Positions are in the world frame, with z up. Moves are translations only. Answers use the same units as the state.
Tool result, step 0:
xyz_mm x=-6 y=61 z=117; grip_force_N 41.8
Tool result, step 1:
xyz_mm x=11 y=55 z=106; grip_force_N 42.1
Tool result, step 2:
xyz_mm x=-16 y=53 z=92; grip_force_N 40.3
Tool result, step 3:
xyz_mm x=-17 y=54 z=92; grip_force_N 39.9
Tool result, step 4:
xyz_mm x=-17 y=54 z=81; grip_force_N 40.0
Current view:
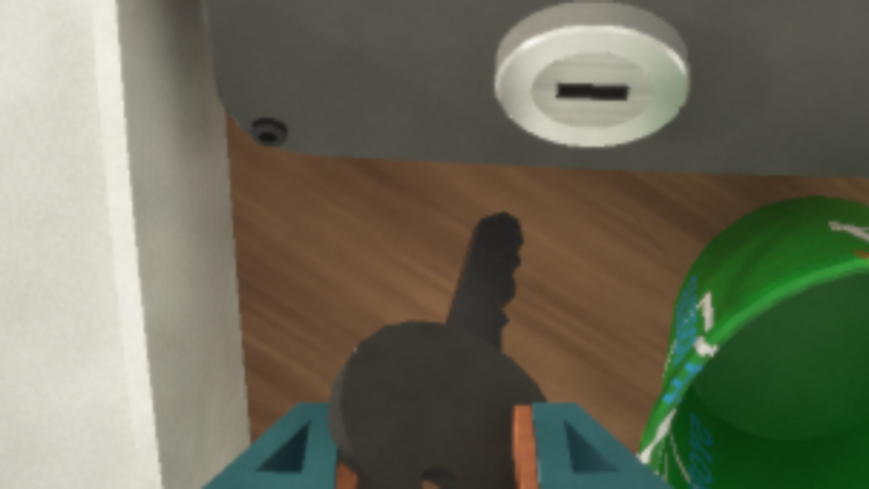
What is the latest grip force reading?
40.0 N
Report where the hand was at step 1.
x=11 y=55 z=106
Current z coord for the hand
81 mm
